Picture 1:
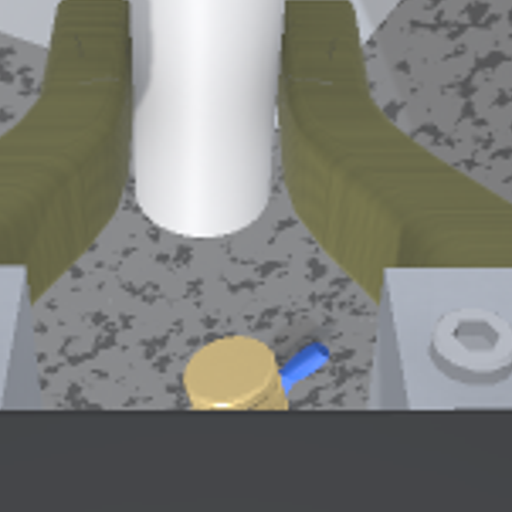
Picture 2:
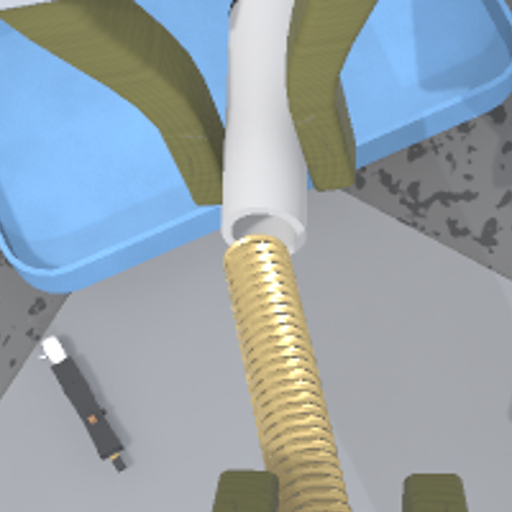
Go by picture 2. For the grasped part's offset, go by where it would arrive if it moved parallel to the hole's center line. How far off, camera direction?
13.2 mm too close to the camera.
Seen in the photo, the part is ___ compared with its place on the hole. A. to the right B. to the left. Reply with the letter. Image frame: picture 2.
B
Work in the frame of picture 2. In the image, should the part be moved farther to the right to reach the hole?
Yes
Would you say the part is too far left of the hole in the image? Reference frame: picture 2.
Yes
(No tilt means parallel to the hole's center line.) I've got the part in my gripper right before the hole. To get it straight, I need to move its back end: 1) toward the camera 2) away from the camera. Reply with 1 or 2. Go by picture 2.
2
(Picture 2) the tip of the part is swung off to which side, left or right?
left
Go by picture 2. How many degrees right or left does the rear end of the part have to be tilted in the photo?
11° left.
